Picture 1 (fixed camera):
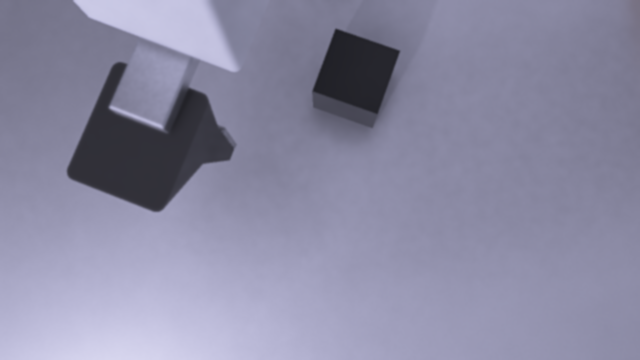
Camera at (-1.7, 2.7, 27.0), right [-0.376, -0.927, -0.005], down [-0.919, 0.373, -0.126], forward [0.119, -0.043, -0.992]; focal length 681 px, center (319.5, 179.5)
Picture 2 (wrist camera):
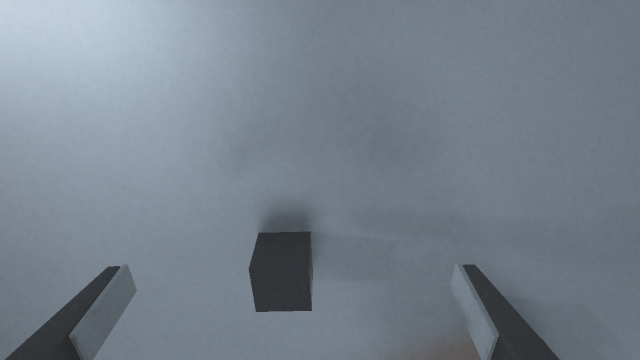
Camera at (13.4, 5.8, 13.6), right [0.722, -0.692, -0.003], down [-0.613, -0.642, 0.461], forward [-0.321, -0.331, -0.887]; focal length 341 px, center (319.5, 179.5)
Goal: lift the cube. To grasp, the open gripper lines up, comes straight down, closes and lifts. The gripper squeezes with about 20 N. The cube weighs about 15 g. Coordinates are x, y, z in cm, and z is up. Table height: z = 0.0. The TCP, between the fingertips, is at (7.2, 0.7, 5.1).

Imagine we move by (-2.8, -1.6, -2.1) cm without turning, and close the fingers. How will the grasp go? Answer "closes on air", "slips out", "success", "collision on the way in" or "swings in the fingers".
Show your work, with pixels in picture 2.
Open fingertips: (154, 298) and (401, 297)
Their height above the table: 3.0 cm
Way in: clear.
Between the pads: nothing. They close 0.5 cm short of it.
Answer: closes on air

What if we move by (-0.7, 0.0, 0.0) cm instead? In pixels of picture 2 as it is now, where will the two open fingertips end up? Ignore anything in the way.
(122, 288) and (434, 286)

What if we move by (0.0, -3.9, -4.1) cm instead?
(246, 260) and (469, 260)

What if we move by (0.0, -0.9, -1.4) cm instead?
(172, 263) and (452, 261)

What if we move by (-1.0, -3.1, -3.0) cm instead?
(215, 278) and (449, 277)

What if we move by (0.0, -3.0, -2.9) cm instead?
(226, 267) and (468, 266)
